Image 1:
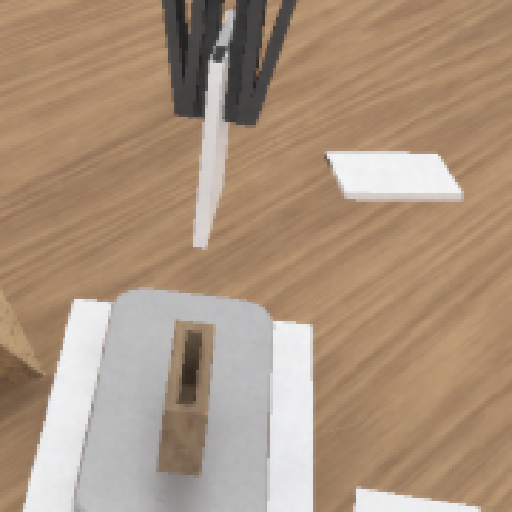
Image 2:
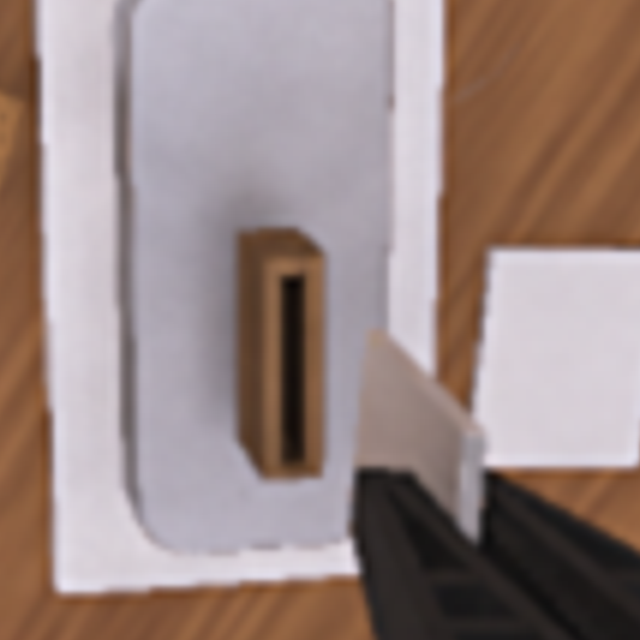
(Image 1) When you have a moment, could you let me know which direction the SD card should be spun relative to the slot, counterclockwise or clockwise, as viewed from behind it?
Counterclockwise
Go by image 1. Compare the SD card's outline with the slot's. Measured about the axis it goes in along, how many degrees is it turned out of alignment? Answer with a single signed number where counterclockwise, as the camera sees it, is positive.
-4 degrees
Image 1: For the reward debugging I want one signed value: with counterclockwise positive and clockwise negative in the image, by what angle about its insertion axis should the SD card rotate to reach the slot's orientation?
4°
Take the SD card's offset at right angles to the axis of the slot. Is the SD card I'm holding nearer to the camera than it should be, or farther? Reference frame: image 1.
It's farther than it should be.
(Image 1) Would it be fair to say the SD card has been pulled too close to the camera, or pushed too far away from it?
pushed
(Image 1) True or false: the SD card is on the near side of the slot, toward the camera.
False
